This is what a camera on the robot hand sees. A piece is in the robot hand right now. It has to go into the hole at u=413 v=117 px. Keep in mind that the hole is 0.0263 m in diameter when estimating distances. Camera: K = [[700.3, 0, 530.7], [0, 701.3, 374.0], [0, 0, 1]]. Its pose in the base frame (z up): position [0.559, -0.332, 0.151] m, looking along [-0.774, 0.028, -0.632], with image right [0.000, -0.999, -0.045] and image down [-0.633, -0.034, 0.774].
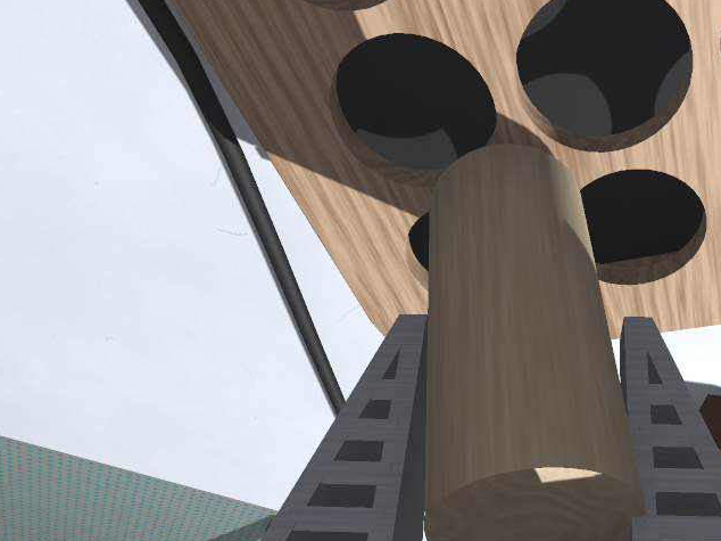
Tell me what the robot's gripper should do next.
Tilt the piece's rear end 7.0° left, pivoting on its tip. Shift the piece 17.4 mm left and 10.0 mm to the near side. Then push it straight in.

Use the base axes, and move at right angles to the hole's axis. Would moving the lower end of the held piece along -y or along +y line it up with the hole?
+y

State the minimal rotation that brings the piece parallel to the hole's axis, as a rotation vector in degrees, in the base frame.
[-7, 0, 0]

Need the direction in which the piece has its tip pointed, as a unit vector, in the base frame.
[-0.01, 0.13, -0.99]

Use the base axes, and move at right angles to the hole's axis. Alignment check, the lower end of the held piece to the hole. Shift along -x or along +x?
+x

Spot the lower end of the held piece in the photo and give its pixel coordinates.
[506, 211]

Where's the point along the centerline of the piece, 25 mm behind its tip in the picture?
[516, 318]

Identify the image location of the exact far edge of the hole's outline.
[406, 184]

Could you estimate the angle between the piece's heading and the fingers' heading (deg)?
17.6

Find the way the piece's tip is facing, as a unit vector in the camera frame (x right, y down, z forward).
[-0.08, -0.77, 0.63]

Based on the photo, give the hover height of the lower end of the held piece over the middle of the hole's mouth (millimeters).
5.3

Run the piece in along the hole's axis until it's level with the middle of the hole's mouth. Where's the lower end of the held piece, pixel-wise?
[508, 192]

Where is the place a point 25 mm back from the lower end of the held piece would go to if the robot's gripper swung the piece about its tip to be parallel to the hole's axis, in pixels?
[494, 319]

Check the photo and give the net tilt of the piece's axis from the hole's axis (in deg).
7.3
